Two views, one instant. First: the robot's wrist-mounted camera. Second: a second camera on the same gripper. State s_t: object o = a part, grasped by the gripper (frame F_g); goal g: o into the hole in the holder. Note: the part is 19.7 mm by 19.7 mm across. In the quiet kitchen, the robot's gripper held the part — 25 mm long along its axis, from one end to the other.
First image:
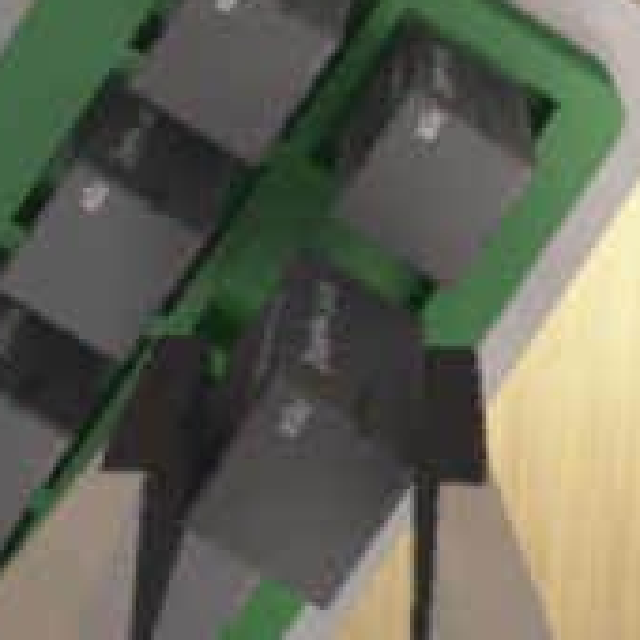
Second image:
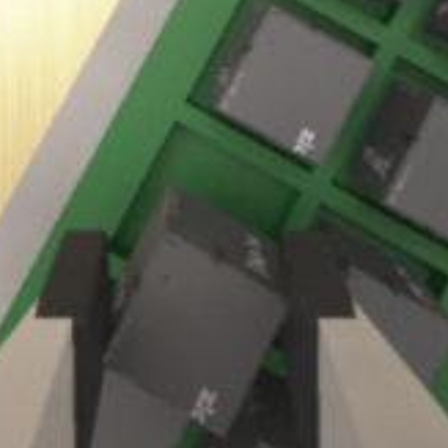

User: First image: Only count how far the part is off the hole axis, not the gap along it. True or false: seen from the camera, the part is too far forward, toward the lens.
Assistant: True
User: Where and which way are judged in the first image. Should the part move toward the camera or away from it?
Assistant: away
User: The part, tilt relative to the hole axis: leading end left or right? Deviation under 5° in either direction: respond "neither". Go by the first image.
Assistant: neither
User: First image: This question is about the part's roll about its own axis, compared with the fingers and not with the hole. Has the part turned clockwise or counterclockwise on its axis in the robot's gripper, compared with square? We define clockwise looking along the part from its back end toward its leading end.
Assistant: clockwise
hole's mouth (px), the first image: (318, 303)
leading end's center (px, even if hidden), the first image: (324, 339)
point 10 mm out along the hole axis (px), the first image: (309, 350)
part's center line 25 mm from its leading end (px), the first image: (300, 495)
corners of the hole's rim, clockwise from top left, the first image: (291, 178), (446, 275), (344, 427), (189, 331)
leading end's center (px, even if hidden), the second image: (193, 262)
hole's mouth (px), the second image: (204, 220)
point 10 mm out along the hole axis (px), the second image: (205, 239)
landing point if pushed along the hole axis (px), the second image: (192, 237)
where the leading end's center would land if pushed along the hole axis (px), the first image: (334, 284)
